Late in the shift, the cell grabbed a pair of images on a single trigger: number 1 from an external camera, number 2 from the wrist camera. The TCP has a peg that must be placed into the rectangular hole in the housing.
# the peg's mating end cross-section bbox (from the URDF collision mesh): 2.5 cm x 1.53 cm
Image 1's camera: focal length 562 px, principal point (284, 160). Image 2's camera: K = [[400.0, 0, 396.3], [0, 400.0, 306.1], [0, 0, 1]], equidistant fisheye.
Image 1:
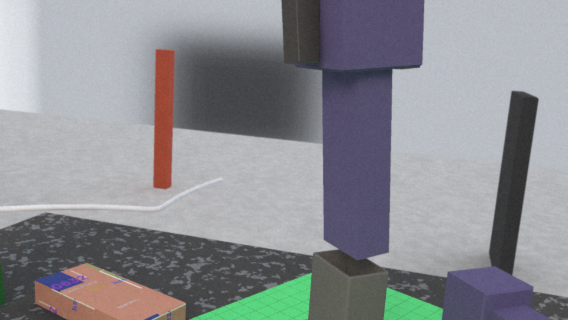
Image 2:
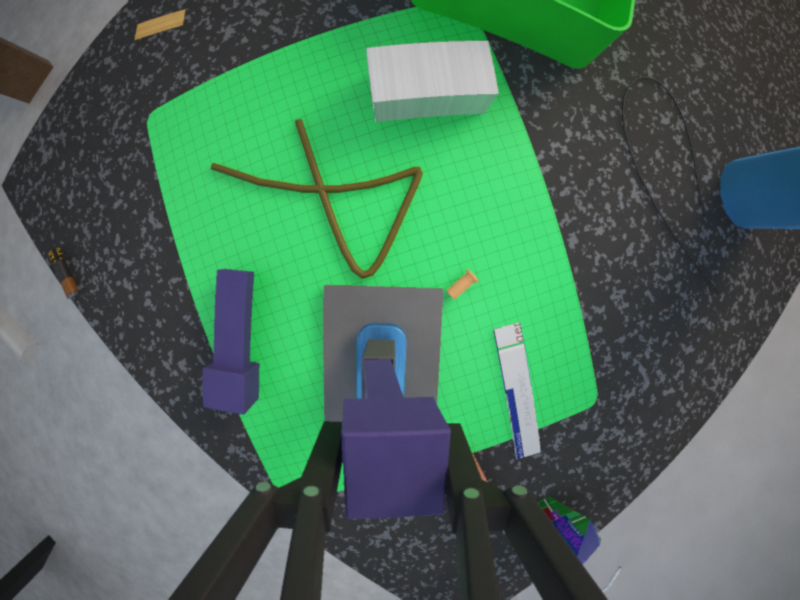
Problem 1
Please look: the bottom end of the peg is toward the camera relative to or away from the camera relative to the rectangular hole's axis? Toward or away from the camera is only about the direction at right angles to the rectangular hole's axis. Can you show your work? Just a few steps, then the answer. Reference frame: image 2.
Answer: Image 2: tip at (377, 380), rectangular hole at (378, 380)
Image 1: tip at (355, 245), rectangular hole at (349, 261)
Let g be the gap along the axis, d the offset away from image 2's camera, and s the offset to the right in image 2
s ≈ -0.4 mm
In image 2 it looks -0.2 mm out along the axis: 0.32 g + 0.95 d = -0.2
In image 1 it looks 6.6 mm out along the axis: 0.94 g + 0.31 d - 0.17 s = 6.6
Solving: g = 7.9 mm, d = -2.9 mm
Answer: toward

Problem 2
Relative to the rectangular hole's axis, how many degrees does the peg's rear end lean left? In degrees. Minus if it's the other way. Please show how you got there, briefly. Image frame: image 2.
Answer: Tip at (377, 380)
50 mm back along its center line: (383, 414)
If it were straight, that would be at (373, 414)
The difference has a component of 10.7 px right
At about 2.18 px/mm, that's 10.7 / 2.18 = 4.9 mm
Its rear end leans asin(4.9 / 50) = 6° that way, so its tip points left
Answer: -6
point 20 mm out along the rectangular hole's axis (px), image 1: (353, 216)
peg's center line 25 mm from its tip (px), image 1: (355, 187)
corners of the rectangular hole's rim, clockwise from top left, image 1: (316, 252), (349, 248), (385, 271), (349, 276)
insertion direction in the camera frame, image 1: [-0.06, 0.98, 0.19]
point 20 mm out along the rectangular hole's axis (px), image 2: (376, 392)
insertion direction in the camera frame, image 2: [-0.01, -0.14, 0.99]
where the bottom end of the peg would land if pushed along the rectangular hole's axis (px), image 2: (378, 376)
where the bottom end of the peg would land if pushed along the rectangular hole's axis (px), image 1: (353, 264)
